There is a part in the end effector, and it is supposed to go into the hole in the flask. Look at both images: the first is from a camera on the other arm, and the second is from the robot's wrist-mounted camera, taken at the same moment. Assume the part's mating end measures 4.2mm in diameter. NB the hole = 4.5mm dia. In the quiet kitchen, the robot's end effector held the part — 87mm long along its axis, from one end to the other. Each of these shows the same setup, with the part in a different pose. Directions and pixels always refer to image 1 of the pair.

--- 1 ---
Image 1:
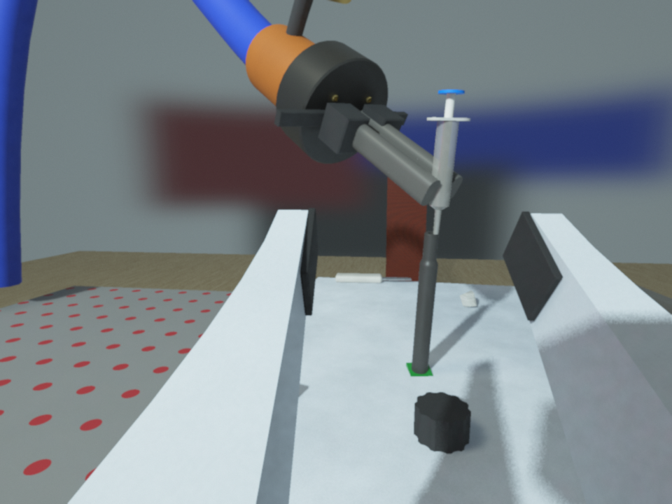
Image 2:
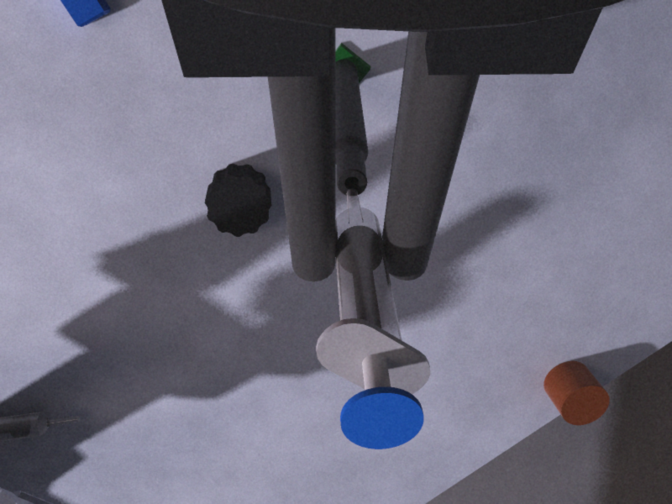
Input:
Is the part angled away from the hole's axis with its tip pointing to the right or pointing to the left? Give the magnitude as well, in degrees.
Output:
0.9 degrees left
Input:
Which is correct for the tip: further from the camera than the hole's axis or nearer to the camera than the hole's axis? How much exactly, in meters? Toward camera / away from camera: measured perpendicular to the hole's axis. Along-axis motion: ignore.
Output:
0.0019 m nearer
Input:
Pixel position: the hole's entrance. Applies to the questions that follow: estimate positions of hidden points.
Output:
(431, 233)
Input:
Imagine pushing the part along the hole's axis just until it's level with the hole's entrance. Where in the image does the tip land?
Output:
(435, 234)
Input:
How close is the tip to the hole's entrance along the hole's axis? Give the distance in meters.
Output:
0.0002 m

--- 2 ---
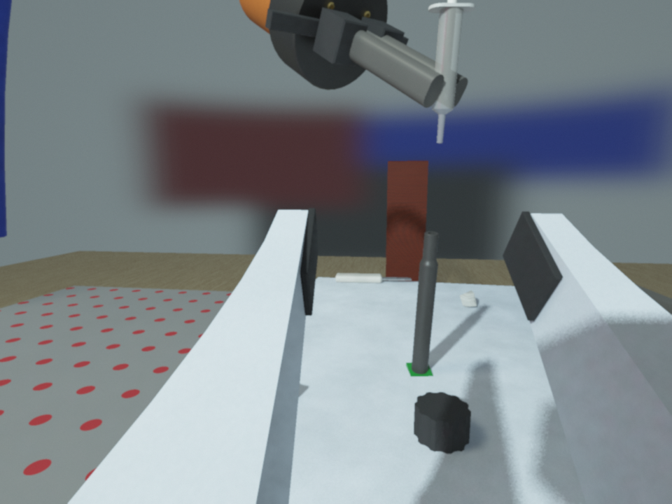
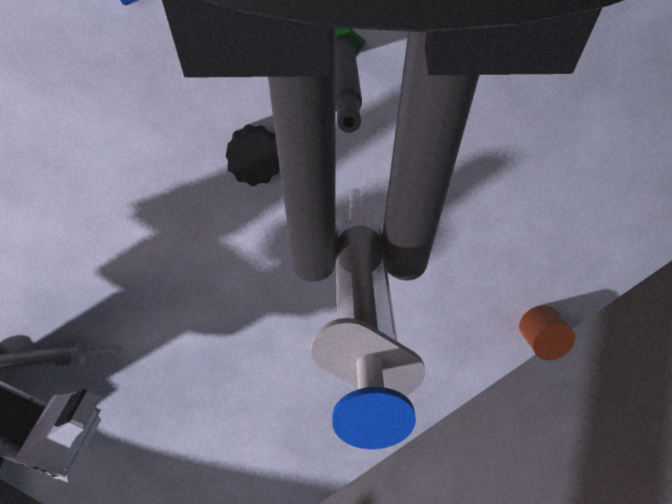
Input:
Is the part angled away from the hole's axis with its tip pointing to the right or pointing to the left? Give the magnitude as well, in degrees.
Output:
0.0 degrees
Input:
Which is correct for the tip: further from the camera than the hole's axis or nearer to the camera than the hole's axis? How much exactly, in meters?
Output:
0.0000 m
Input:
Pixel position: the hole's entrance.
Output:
(431, 233)
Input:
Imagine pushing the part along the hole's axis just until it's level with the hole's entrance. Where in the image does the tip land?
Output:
(431, 233)
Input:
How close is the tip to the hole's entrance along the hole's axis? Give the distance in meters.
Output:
0.0580 m

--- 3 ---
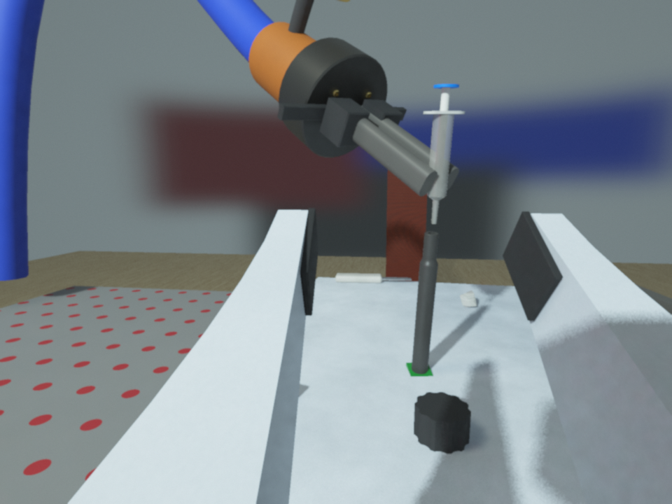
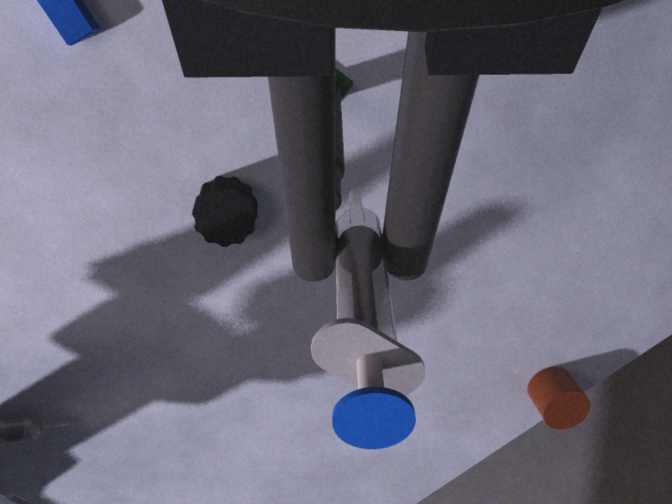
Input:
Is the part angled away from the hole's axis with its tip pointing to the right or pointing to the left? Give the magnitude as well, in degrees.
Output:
0.0 degrees
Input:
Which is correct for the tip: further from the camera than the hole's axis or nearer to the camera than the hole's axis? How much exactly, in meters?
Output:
0.0098 m further
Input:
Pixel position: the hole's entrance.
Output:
(431, 233)
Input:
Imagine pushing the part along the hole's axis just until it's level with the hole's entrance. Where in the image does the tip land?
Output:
(433, 229)
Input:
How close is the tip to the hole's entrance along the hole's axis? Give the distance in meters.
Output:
0.0042 m

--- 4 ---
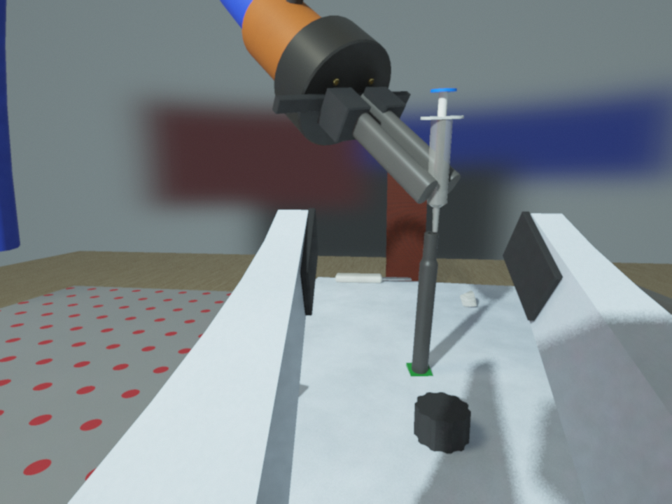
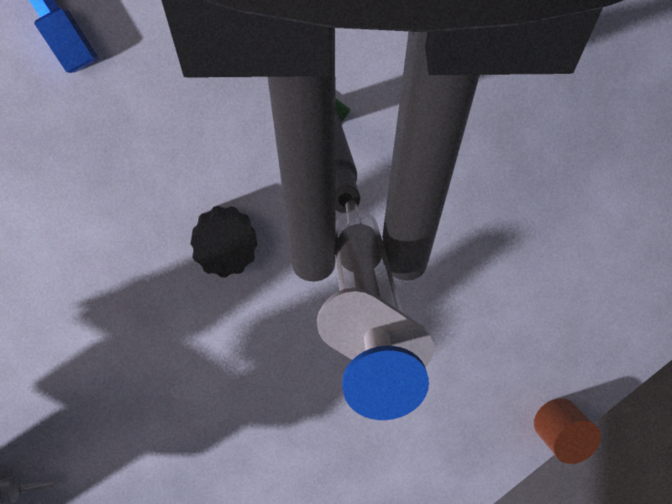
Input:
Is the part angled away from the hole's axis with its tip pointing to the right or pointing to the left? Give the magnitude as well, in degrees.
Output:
1.7 degrees right
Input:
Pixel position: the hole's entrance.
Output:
(431, 233)
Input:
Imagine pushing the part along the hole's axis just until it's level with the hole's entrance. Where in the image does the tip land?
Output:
(434, 233)
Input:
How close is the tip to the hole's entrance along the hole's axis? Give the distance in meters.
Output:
0.0012 m

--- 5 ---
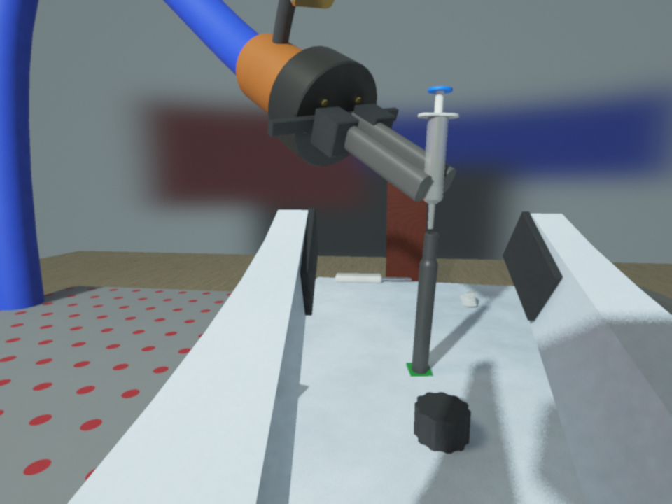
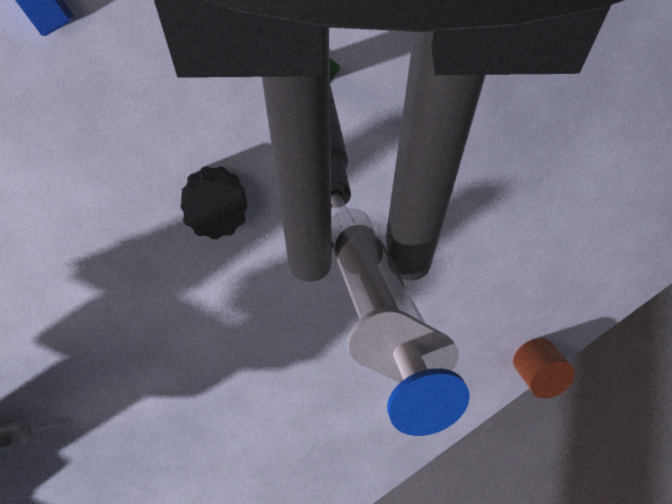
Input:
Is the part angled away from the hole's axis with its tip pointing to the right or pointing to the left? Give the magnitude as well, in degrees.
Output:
1.0 degrees right
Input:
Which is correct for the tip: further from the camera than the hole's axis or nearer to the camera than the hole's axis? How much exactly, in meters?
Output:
0.0001 m further
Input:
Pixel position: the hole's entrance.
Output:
(431, 233)
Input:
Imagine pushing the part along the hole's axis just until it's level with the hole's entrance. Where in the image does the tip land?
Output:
(430, 232)
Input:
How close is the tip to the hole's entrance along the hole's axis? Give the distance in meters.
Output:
0.0030 m
